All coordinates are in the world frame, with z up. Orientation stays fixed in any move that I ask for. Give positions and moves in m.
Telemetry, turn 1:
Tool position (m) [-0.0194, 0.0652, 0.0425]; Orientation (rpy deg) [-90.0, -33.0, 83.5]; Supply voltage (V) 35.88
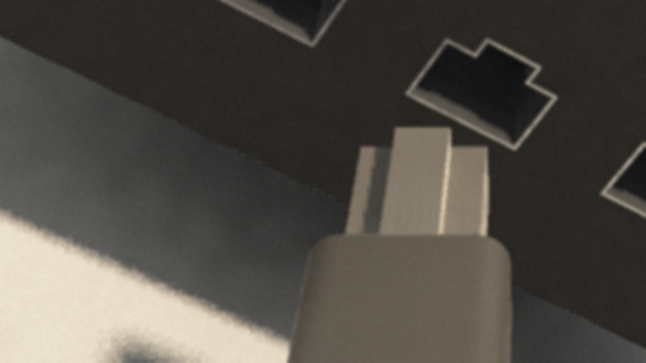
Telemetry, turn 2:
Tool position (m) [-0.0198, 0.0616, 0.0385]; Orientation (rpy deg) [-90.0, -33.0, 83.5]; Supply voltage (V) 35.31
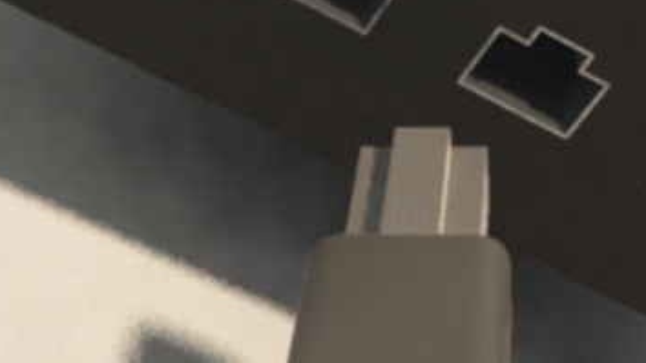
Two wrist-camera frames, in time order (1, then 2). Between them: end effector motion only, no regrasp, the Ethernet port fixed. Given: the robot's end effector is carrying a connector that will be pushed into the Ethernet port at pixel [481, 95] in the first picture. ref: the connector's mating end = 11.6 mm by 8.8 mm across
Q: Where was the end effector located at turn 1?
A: [-0.0194, 0.0652, 0.0425]
